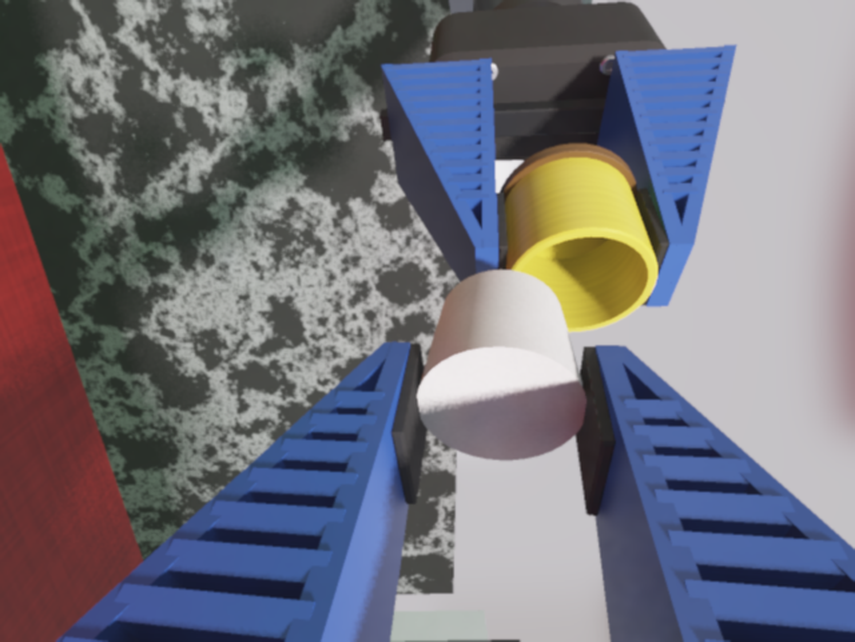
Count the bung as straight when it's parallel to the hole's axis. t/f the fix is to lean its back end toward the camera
false

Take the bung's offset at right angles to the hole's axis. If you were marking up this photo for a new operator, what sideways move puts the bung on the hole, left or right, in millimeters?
Right, 16.2 mm
